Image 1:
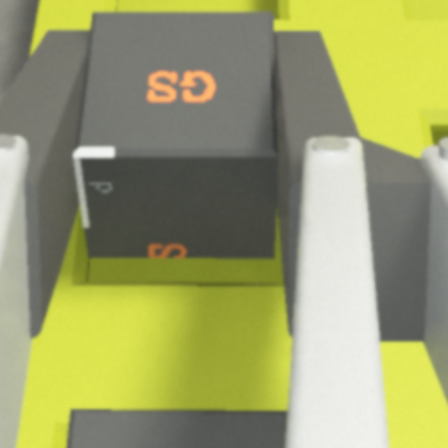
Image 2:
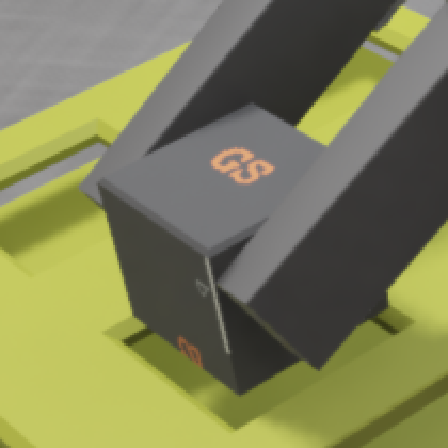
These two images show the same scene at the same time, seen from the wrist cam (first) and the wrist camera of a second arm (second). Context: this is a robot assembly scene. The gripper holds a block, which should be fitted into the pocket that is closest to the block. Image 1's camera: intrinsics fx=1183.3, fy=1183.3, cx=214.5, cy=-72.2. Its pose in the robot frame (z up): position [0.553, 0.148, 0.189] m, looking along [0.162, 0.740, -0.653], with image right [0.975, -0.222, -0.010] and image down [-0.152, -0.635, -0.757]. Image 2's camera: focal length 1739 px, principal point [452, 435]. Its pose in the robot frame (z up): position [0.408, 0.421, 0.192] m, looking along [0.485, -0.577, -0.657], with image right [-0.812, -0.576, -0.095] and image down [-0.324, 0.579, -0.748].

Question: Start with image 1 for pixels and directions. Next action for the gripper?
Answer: It's lined up and straight, so guide it straight in.
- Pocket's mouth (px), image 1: [190, 190]
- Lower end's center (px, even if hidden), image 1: [184, 185]
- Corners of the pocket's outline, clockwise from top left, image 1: [102, 116], [283, 116], [290, 275], [85, 274]
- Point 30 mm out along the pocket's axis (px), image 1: [185, 70]
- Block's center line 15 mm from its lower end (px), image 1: [181, 126]
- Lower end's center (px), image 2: [261, 315]
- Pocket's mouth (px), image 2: [257, 327]
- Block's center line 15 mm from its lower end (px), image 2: [244, 238]
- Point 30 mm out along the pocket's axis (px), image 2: [223, 168]
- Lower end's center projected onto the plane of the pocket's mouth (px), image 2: [263, 327]
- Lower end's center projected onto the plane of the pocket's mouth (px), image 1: [184, 193]

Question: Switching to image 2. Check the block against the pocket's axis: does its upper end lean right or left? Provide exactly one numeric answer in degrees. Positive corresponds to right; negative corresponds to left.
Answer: 0
